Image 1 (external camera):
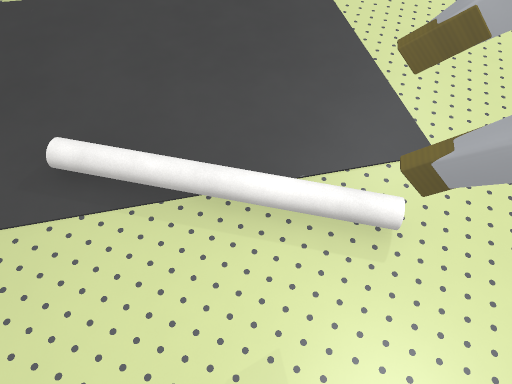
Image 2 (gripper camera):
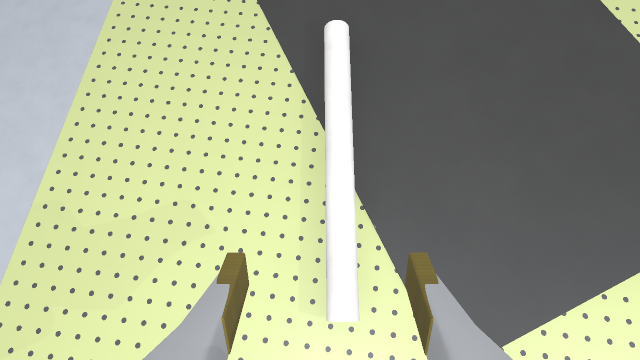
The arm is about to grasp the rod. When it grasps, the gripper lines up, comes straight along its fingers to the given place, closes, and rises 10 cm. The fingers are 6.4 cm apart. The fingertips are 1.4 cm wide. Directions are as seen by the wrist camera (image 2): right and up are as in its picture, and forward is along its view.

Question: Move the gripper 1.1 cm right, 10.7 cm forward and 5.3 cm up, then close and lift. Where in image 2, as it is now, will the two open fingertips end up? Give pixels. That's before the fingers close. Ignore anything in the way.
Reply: [294, 156] and [385, 155]

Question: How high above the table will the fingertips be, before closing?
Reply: 1.1 cm

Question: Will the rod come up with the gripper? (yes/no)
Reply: yes

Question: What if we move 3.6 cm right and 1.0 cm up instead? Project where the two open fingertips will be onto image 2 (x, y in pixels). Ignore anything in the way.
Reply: [335, 243] and [495, 243]

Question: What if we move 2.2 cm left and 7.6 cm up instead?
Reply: [192, 81] and [350, 79]

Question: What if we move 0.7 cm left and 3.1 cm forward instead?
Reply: [246, 252] and [376, 252]

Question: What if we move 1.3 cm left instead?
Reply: [215, 268] and [373, 269]

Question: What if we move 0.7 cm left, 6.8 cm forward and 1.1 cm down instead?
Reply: [260, 258] and [367, 258]

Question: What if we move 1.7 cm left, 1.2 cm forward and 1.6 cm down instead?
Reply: [214, 298] and [360, 299]
